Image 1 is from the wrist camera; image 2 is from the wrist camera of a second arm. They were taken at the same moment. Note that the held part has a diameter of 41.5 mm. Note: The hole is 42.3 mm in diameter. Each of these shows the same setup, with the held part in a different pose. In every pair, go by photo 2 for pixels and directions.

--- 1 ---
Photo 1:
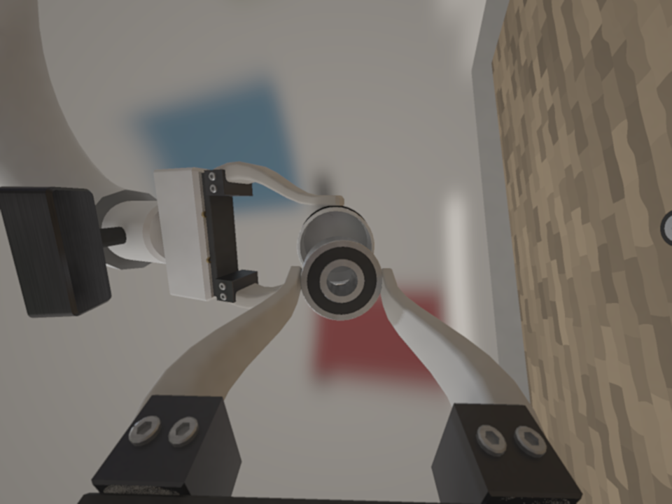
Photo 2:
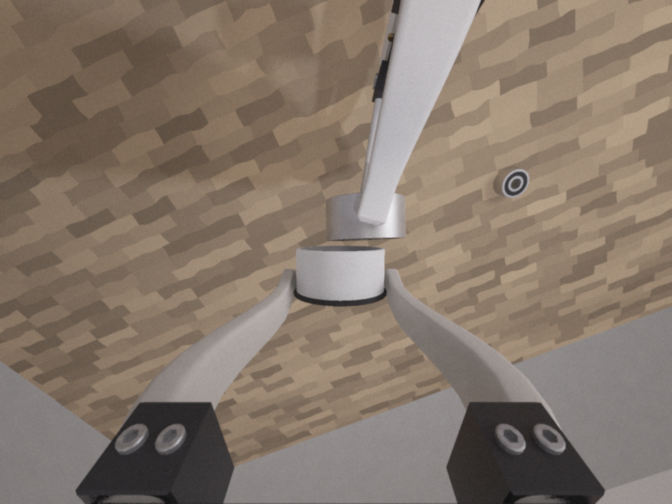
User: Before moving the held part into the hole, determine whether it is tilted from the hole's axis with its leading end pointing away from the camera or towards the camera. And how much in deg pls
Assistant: towards, 4°

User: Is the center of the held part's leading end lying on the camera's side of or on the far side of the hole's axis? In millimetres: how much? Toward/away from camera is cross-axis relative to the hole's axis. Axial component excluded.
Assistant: far side, 2 mm

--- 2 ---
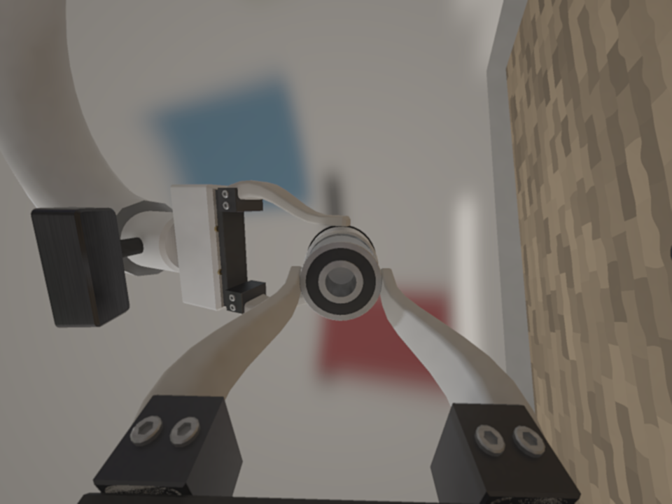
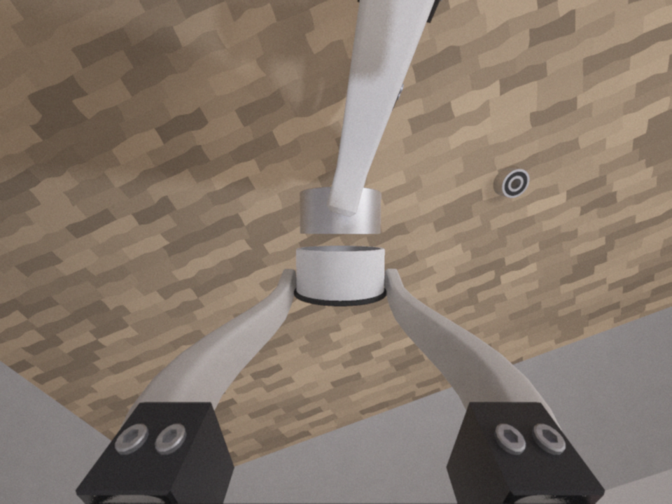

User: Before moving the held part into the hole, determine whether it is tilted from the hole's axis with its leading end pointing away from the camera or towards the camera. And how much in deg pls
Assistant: 0°

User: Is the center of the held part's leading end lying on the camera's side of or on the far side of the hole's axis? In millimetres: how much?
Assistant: 0 mm
